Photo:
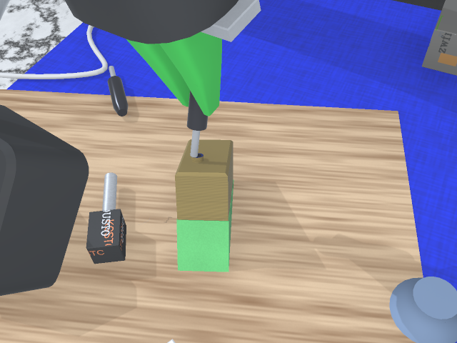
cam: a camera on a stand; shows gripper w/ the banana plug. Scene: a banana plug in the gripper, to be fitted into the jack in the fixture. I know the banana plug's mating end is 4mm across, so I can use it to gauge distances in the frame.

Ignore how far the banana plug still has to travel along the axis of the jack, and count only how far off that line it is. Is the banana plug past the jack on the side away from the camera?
No
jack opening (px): [197, 155]
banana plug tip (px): [193, 156]
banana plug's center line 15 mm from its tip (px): [196, 131]
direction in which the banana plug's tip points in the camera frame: [-0.12, 0.86, 0.49]
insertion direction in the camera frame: [0.01, 0.91, 0.40]
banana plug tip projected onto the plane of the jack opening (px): [193, 157]
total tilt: 9°
